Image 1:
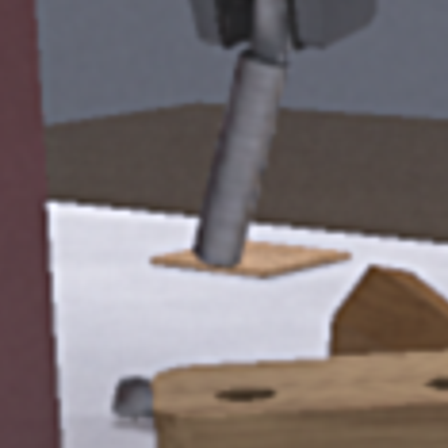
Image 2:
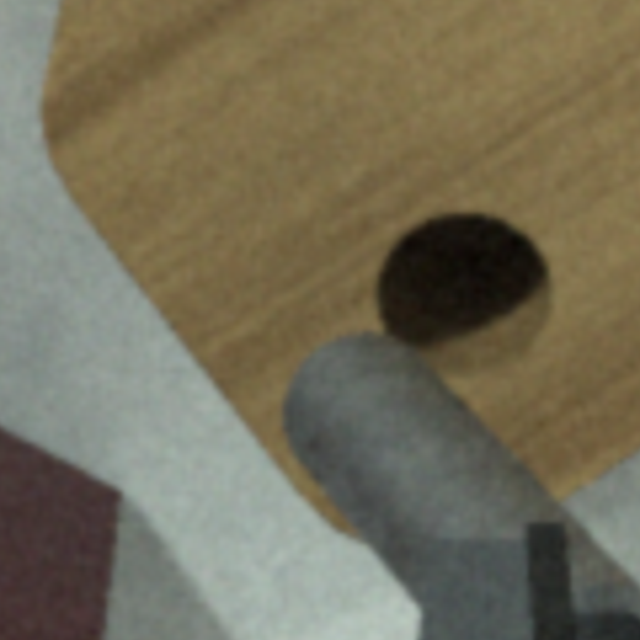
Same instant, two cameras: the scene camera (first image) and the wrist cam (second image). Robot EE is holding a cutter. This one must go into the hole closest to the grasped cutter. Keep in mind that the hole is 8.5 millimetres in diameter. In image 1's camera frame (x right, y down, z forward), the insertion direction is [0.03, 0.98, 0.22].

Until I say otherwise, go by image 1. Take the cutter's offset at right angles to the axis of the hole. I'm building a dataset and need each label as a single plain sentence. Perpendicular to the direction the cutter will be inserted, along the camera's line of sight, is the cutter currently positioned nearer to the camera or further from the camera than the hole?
It is positioned further from the camera.
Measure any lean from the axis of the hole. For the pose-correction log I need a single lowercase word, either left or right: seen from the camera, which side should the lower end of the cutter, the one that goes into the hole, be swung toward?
right
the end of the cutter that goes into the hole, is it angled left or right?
left
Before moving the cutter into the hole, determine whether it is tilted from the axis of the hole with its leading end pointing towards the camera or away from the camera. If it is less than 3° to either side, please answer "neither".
Away
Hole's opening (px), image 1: [246, 394]
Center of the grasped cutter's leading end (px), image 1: [214, 260]
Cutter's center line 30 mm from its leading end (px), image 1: [266, 50]
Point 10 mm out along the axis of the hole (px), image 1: [242, 322]
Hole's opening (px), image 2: [464, 295]
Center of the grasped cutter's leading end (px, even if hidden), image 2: [353, 401]
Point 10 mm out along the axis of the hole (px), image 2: [471, 376]
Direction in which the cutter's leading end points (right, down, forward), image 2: [-0.31, -0.24, 0.92]
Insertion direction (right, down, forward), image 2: [0.00, -0.28, 0.96]
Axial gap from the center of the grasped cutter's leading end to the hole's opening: 17.8 mm
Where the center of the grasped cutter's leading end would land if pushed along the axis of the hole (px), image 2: [352, 256]
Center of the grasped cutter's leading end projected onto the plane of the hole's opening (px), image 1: [220, 388]
